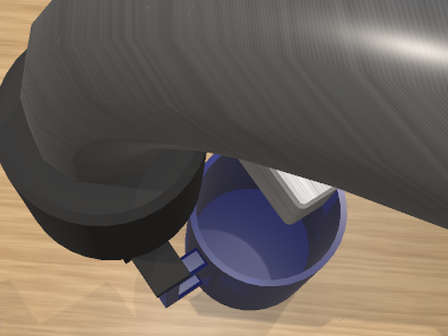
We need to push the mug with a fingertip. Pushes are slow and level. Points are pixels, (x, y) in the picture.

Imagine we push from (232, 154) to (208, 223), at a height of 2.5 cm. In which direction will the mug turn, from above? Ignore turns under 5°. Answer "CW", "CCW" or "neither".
CCW
